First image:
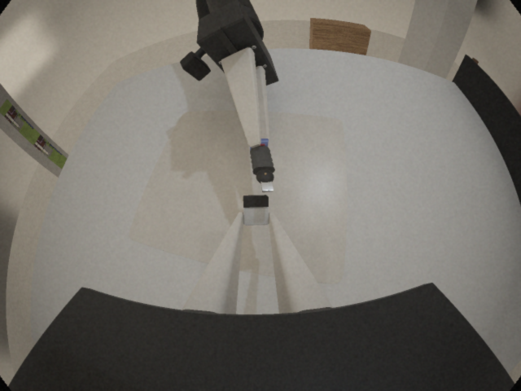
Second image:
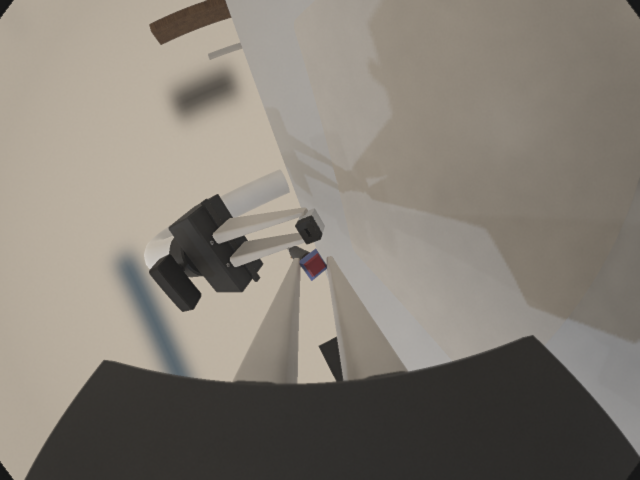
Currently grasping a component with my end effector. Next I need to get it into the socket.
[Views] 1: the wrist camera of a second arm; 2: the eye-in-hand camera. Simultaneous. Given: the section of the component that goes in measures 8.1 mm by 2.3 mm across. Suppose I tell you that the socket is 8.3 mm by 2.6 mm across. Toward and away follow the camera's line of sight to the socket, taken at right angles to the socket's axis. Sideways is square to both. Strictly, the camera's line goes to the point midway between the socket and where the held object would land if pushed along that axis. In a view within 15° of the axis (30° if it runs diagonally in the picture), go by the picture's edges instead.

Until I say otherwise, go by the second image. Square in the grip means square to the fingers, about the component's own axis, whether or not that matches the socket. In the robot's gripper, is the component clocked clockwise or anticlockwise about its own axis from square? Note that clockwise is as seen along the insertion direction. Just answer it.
Anticlockwise
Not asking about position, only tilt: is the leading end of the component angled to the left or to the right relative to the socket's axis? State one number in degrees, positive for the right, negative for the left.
-22
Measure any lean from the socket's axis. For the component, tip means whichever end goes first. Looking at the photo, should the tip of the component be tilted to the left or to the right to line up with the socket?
To the right.
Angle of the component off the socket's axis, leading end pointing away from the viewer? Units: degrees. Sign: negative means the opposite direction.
+36
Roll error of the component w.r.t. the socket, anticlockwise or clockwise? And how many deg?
Unclear from this view: probably between 6° clockwise and 23° anticlockwise. I'd look again from closer, or from another side.
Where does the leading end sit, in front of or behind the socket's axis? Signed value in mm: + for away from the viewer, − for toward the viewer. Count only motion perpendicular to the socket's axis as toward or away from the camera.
+22
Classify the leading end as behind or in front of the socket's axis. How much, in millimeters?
22 mm behind
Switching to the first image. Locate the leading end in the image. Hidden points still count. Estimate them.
(267, 191)
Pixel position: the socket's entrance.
(255, 195)
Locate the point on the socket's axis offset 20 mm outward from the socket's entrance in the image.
(254, 172)
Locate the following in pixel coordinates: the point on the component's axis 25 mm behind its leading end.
(263, 167)
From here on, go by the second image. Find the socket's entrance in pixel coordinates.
(307, 232)
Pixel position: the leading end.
(290, 251)
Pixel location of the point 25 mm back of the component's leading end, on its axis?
(299, 257)
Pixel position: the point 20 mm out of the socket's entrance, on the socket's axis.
(302, 246)
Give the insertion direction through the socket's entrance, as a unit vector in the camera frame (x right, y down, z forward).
[0.16, -0.53, 0.83]
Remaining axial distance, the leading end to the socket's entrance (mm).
5 mm
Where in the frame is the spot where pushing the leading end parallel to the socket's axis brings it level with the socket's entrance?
(291, 248)
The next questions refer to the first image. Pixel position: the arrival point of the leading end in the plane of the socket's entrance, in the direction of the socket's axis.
(267, 198)
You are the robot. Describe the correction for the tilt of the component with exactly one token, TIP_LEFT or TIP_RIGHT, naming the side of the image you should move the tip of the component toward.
TIP_LEFT
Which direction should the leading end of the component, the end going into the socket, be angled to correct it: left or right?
left
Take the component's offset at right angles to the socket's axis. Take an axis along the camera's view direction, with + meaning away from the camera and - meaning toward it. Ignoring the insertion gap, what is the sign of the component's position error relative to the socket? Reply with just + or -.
-
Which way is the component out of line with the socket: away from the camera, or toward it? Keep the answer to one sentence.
It is out of line toward the camera.
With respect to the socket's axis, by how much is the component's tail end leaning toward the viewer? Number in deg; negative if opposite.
-41
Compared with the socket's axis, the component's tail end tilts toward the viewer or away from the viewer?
Away
